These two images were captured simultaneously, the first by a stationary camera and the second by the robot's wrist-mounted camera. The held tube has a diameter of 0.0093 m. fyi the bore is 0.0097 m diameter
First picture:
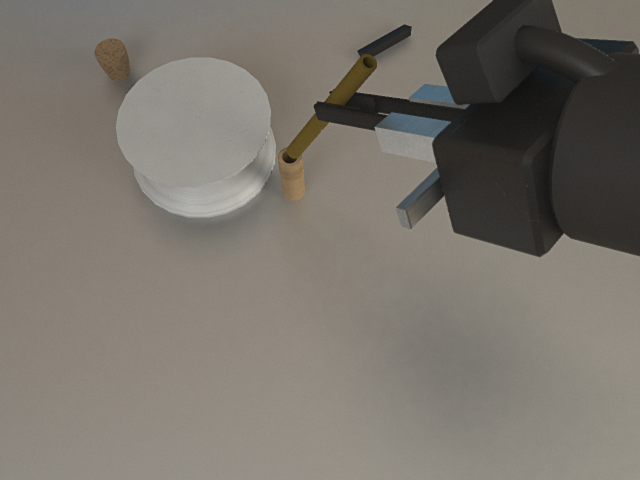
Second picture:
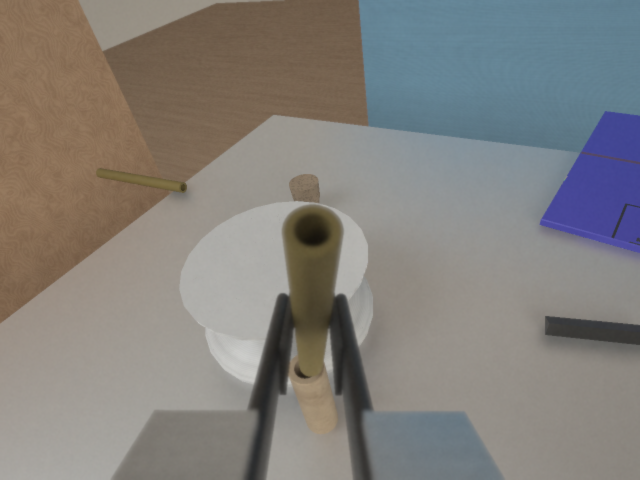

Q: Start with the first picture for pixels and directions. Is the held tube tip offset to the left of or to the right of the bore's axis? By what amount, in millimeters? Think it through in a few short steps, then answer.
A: Lower end at (293,151), bore at (289,156)
Gap along the axis ≈ 4.0 mm
Pushed straight in, it lands at (294,154)
Its miss has a component of 4.5 px right
Scale that way ≈ 1.63 px/mm
Offset = 4.5 / 1.63 = 2.8 mm
Answer: right, 2.8 mm
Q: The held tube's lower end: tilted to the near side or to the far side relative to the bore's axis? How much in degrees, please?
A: far side, 10°
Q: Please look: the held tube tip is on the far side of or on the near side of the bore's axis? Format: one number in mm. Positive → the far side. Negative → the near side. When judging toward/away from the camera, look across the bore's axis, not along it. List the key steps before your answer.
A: The first picture: lower end at (293,151), bore at (289,156)
The second picture: lower end at (311,364), bore at (306,367)
Let g be the gap along the axis, d the offset away from the first picture's camera, and s the offset to the right in the first picture
s ≈ 2.8 mm
In the first picture it looks 2.9 mm out along the axis: 0.53 g + 0.85 d = 2.9
In the second picture it looks 2.3 mm across the axis (right is positive): 0.86 d + 0.52 s = 2.3
Solving: g = 3.9 mm, d = 1.0 mm
Answer: 1.0
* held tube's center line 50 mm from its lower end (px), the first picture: (323,115)
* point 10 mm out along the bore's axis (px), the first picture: (288,147)
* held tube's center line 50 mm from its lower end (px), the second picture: (311,330)
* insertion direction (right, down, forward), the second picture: [0.15, 0.75, 0.65]
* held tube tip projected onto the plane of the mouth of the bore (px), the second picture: (312,369)
